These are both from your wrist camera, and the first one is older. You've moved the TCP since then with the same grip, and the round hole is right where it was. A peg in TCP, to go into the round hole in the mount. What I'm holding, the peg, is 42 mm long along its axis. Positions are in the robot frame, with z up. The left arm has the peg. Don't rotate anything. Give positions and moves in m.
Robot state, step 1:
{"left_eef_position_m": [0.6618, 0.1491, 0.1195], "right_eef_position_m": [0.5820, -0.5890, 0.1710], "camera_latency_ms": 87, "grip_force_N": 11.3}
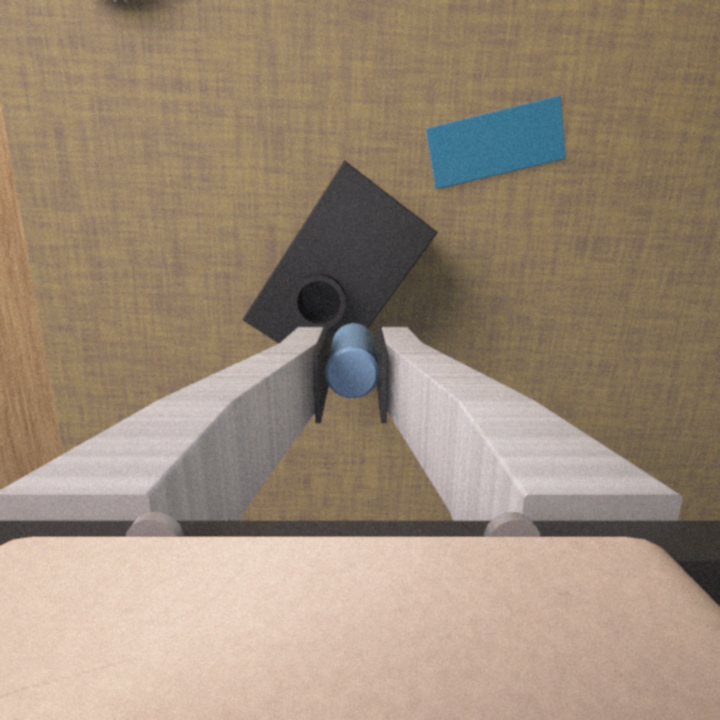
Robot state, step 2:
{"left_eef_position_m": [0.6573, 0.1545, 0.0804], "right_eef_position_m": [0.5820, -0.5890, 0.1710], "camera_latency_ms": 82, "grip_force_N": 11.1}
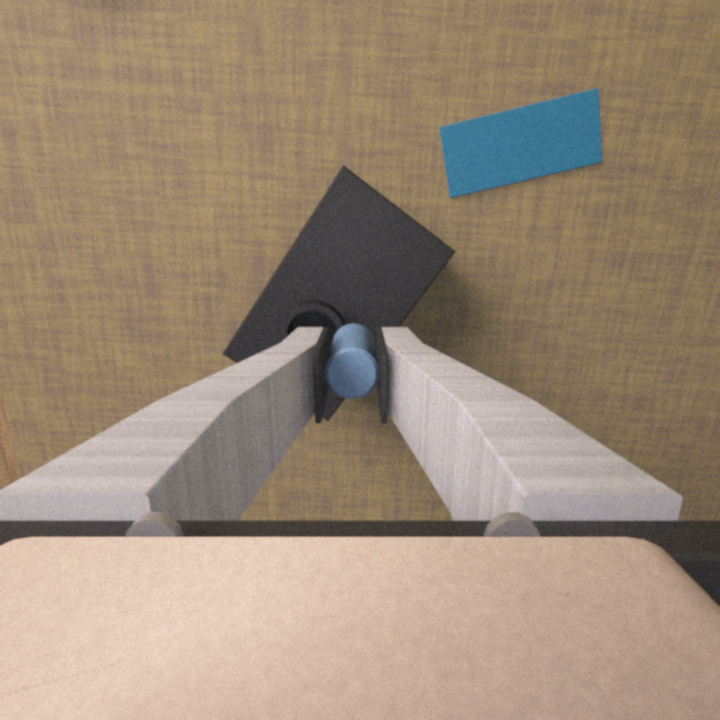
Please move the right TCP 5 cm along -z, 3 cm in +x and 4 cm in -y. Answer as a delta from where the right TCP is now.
[0.0300, -0.0400, -0.0500]
